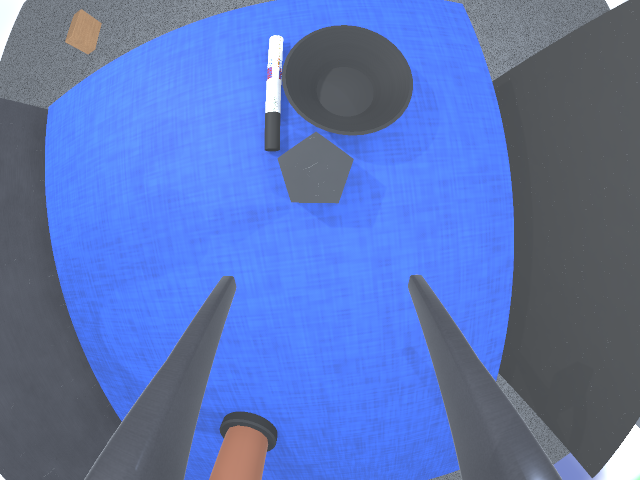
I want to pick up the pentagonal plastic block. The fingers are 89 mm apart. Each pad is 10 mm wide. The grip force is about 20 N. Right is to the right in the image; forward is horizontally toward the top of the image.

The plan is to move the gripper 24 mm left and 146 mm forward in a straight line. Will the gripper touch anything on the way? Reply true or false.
false
